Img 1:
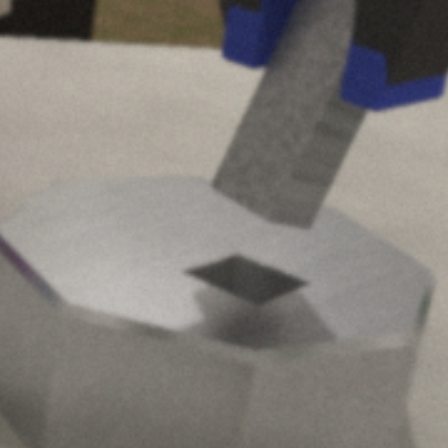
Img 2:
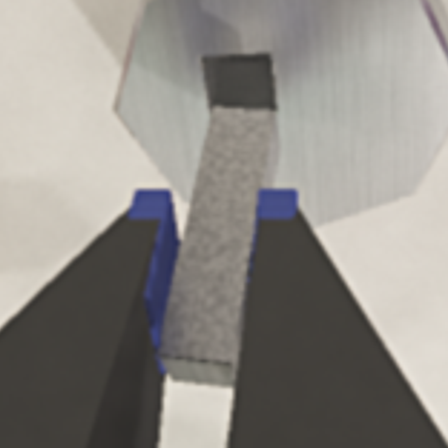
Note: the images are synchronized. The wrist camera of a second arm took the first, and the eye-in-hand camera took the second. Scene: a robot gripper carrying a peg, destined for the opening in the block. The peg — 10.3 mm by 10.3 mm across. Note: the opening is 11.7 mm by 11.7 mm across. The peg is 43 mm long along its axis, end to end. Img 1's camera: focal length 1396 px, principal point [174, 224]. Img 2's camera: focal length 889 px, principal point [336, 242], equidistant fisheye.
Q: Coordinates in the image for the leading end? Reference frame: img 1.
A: [259, 209]

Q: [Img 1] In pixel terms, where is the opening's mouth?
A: [246, 277]

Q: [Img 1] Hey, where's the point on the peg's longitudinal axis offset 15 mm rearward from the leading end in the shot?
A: [310, 104]

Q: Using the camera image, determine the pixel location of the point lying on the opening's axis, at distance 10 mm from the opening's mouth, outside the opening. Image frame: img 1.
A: [259, 205]

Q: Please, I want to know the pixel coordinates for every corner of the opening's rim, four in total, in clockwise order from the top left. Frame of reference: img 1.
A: [183, 271], [236, 252], [308, 283], [257, 304]

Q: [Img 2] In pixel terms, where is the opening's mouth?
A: [239, 84]

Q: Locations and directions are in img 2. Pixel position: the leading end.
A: [247, 127]

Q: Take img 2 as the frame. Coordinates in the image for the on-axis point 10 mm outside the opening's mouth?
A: [234, 118]

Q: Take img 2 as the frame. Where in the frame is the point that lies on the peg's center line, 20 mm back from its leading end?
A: [226, 232]

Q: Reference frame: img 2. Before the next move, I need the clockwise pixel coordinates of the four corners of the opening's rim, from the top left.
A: [200, 57], [271, 53], [277, 111], [209, 114]

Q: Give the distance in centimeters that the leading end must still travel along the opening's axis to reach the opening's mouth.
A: 0.83 cm

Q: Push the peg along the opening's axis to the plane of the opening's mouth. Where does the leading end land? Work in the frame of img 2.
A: [251, 98]

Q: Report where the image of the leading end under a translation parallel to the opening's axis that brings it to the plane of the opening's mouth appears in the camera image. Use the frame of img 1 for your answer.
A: [249, 267]

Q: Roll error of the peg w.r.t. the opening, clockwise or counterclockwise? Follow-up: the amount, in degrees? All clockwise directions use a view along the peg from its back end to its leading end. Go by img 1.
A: 2° clockwise

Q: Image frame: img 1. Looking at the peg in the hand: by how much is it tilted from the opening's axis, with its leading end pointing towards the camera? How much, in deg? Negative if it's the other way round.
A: 11

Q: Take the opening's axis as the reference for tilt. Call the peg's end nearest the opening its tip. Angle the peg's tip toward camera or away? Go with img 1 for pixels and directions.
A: away

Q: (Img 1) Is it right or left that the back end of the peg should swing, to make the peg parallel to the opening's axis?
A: Left

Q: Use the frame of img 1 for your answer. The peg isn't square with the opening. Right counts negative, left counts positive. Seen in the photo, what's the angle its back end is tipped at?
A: -15°

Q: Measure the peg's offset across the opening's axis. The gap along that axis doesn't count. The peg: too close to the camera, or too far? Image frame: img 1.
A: Too far

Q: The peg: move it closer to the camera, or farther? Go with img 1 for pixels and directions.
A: Closer

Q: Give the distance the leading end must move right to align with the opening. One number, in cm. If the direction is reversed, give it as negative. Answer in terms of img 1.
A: -0.01
